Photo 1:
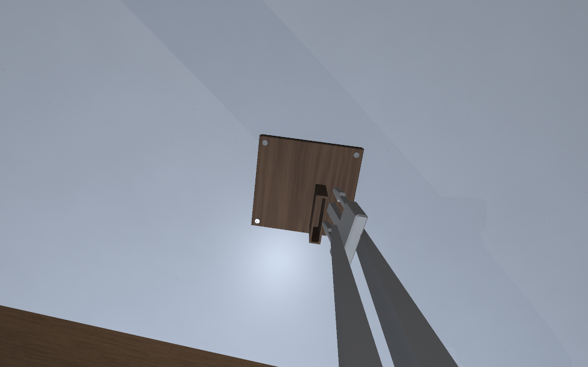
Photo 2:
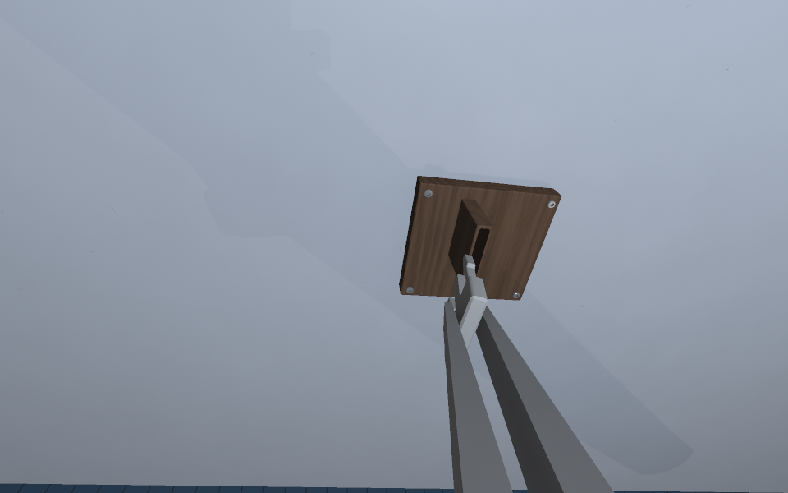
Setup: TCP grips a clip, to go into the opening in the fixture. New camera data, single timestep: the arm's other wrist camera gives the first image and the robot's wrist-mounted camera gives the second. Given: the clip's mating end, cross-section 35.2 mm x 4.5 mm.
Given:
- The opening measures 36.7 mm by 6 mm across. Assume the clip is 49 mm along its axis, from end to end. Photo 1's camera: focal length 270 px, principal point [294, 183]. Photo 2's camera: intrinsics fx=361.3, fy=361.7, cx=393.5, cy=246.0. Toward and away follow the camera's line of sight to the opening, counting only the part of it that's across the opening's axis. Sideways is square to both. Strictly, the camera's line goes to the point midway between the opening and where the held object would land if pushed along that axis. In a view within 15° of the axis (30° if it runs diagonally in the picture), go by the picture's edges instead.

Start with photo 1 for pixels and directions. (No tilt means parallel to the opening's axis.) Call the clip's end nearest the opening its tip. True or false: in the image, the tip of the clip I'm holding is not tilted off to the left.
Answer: False
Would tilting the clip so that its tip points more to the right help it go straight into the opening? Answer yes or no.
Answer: yes
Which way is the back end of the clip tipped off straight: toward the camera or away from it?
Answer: The back end is tipped away from the camera.
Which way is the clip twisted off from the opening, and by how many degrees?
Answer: Clockwise, 6°
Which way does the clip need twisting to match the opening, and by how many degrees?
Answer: Counterclockwise, 6°
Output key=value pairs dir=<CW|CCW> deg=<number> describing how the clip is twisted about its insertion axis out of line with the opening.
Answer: dir=CW deg=6
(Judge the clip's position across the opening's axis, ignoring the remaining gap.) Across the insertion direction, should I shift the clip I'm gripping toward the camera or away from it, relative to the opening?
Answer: I should shift it away from the camera.
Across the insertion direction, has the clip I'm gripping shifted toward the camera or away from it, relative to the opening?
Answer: It has shifted toward the camera.
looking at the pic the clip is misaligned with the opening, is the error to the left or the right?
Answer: to the right
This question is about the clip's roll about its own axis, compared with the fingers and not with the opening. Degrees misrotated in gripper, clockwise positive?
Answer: +15°
